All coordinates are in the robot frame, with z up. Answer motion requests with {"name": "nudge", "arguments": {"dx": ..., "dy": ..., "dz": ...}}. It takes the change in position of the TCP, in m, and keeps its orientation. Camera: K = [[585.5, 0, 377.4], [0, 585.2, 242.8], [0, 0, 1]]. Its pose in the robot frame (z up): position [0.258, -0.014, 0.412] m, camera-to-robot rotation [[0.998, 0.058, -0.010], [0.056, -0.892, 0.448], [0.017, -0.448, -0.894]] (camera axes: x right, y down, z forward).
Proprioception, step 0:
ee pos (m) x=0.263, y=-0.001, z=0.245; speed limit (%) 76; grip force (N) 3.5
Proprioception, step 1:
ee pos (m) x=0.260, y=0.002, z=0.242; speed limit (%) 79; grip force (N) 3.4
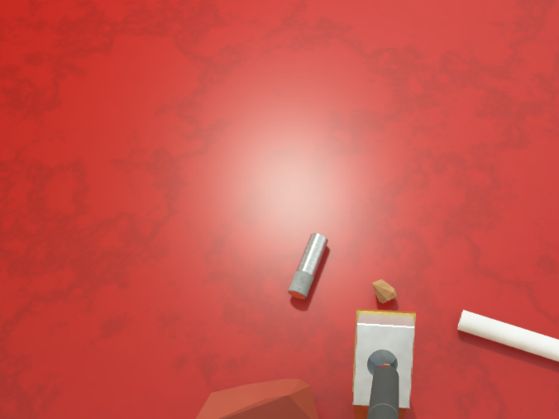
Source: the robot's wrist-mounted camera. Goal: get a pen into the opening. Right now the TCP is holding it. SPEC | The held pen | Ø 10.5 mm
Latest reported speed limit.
79%
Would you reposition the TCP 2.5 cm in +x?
{"name": "nudge", "arguments": {"dx": 0.025, "dy": 0.000, "dz": 0.000}}
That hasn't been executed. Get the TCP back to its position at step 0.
{"name": "nudge", "arguments": {"dx": 0.003, "dy": -0.003, "dz": 0.003}}
